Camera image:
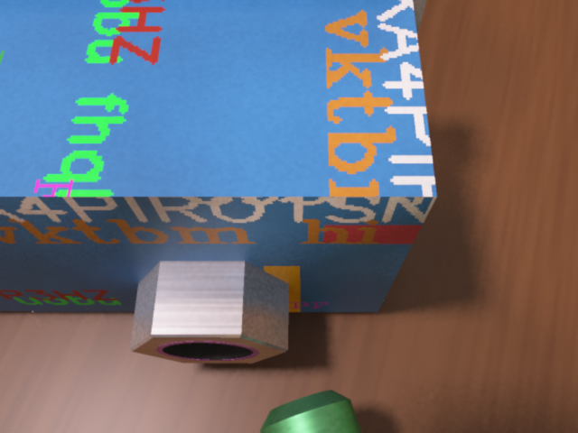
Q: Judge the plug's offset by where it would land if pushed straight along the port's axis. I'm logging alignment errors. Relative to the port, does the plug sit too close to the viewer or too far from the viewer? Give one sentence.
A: It sits too close to the viewer.
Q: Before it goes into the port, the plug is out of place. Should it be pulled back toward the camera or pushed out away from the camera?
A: Pushed out
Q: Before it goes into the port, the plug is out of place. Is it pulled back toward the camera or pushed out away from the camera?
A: Pulled back
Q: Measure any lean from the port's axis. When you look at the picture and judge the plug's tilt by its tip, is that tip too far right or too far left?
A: The tip is too far left.
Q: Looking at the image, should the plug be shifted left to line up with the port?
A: Yes
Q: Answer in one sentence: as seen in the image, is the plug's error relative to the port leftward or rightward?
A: Its error is rightward.
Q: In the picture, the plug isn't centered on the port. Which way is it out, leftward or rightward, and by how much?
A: Rightward, 15 mm
